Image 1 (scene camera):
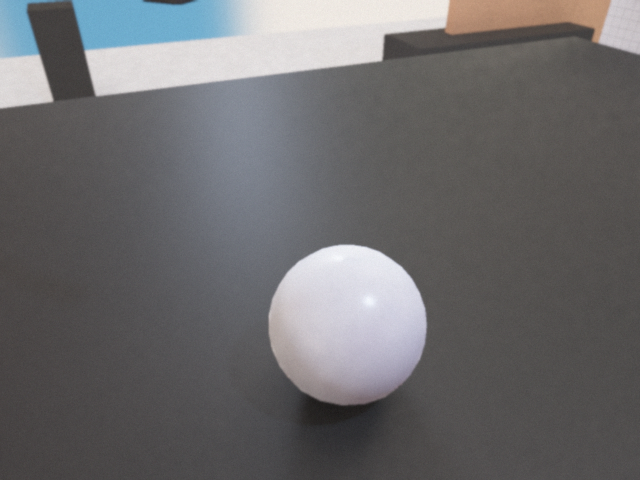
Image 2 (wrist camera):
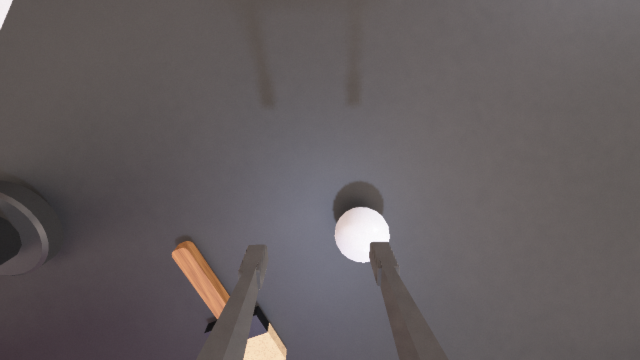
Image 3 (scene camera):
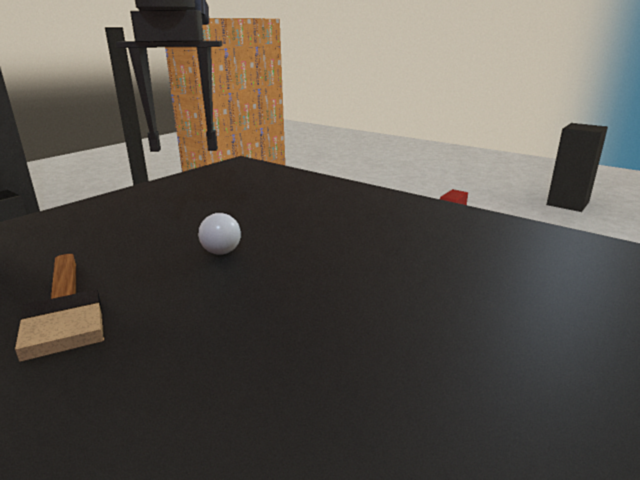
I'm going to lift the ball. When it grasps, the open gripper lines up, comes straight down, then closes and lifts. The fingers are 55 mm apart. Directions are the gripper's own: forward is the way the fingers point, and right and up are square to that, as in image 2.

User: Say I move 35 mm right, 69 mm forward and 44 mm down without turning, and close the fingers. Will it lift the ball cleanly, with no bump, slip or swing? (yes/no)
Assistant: no

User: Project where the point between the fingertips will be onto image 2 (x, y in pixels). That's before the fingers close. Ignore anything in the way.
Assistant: [360, 246]

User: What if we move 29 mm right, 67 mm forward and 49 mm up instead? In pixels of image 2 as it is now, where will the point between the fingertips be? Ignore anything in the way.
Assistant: [357, 135]

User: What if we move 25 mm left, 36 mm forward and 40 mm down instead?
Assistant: [284, 270]
